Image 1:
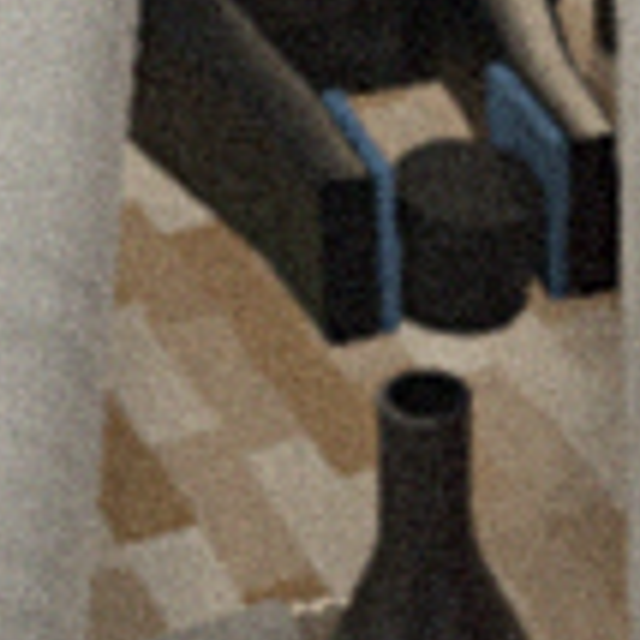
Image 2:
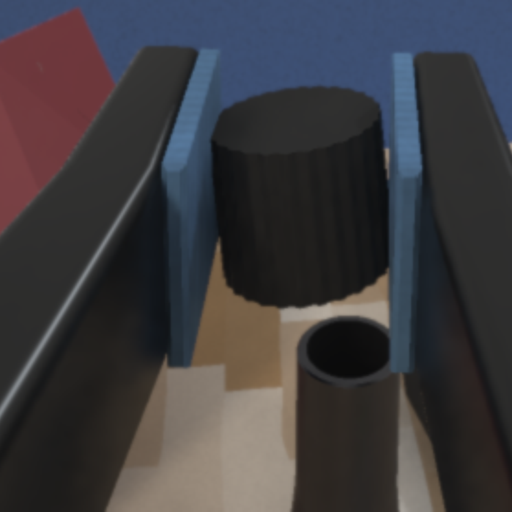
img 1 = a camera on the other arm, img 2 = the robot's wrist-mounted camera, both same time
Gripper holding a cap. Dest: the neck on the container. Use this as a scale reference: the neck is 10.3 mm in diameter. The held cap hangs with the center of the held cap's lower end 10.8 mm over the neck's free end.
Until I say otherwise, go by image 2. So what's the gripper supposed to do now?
Tilt the cap's rear end 6° right and 5° closer to the camera, pivoting on its lower end. Move the cap 4 mm right and 2 mm farther from the camera. Then guide it straight on.
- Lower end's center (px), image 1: x=452, y=290
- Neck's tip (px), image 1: x=423, y=394
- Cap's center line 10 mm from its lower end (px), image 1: x=464, y=212
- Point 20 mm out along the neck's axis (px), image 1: x=420, y=232
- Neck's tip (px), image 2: x=349, y=348
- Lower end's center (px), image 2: x=309, y=259
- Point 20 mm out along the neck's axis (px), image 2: x=353, y=159
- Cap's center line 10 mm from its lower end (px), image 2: x=298, y=157
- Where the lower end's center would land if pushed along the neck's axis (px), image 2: x=307, y=362
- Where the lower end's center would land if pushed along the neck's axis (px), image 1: x=453, y=376

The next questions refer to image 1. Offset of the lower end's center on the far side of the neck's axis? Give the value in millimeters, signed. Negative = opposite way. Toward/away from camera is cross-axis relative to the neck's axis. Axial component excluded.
+3
